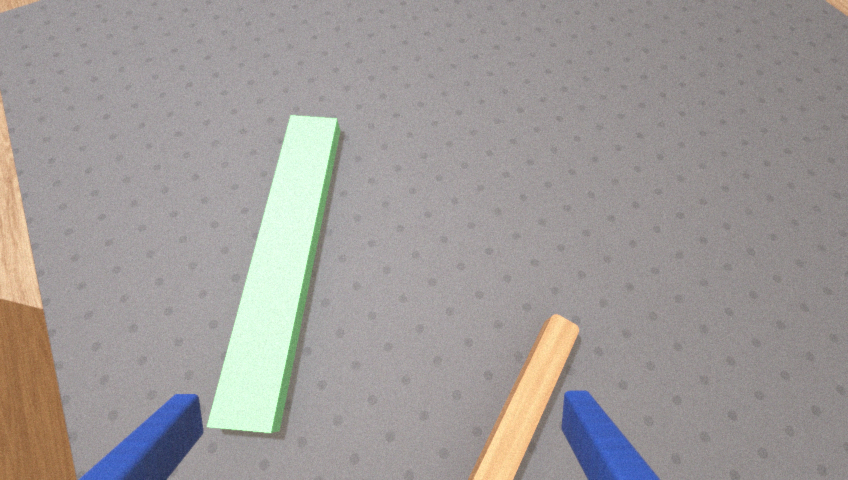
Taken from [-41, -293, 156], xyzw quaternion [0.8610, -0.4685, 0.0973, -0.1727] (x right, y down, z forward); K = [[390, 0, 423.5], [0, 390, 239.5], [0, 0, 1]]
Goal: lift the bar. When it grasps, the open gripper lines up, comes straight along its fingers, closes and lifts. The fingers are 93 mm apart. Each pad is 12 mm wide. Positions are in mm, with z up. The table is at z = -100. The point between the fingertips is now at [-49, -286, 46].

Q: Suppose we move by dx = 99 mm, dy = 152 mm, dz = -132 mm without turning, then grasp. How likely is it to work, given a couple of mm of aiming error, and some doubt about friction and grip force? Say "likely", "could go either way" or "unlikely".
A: could go either way
